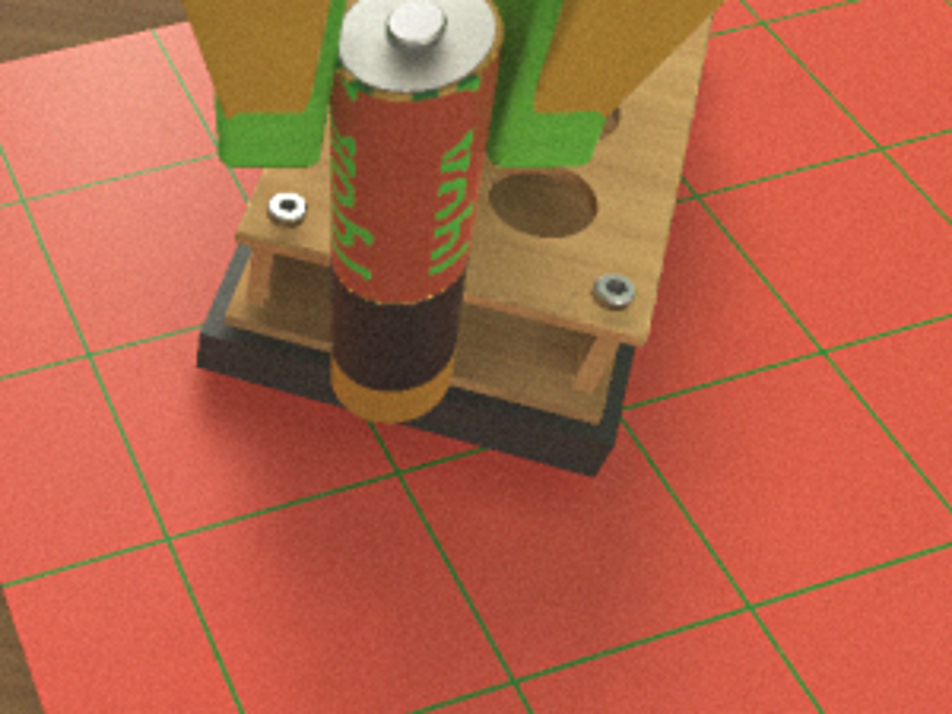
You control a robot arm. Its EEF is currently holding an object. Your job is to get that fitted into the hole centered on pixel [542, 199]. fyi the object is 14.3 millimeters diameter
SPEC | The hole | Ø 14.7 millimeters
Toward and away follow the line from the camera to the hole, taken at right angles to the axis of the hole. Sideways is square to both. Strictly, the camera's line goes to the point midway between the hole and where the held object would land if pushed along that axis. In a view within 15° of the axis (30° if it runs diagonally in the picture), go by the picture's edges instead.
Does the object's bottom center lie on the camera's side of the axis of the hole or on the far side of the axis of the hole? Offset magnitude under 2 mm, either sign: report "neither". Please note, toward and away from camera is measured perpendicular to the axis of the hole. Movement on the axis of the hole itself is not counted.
Camera's side

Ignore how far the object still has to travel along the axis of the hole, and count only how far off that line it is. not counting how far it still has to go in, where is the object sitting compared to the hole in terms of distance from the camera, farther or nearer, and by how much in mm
nearer, 39.1 mm

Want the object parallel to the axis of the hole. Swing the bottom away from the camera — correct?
No

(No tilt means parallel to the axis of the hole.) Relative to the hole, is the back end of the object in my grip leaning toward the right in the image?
No

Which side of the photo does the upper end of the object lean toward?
The left.

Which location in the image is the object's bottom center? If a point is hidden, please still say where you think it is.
(390, 375)

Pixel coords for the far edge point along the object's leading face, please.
(407, 328)

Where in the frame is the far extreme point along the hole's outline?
(555, 164)

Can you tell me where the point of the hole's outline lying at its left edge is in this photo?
(490, 185)

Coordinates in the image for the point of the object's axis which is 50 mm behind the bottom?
(415, 33)

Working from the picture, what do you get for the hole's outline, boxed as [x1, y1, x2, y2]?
[488, 162, 597, 238]

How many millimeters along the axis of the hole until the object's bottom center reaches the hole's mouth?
1.5 mm

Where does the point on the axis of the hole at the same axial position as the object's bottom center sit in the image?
(546, 190)

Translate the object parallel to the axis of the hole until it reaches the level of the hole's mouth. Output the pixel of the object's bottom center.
(387, 382)

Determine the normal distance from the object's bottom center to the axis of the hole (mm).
40.4 mm
